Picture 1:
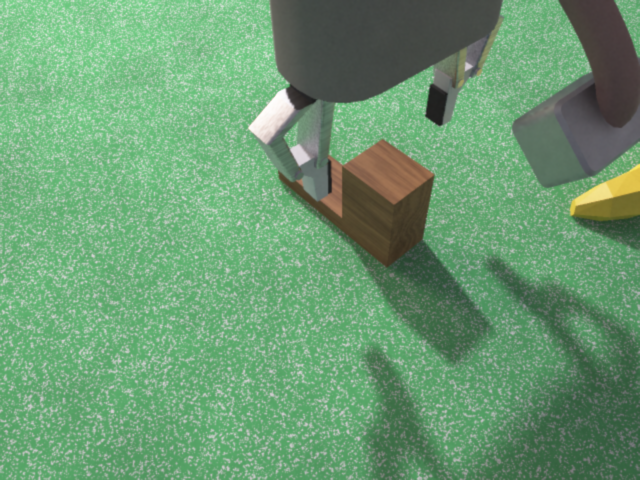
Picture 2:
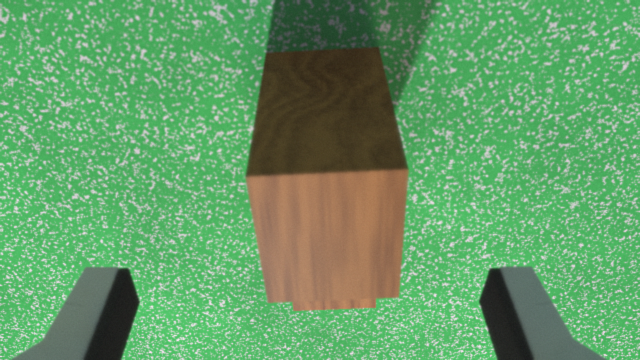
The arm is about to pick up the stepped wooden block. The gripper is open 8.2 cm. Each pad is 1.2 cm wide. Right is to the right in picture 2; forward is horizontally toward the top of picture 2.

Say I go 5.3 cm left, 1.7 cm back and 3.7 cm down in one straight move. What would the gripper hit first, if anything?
The stepped wooden block
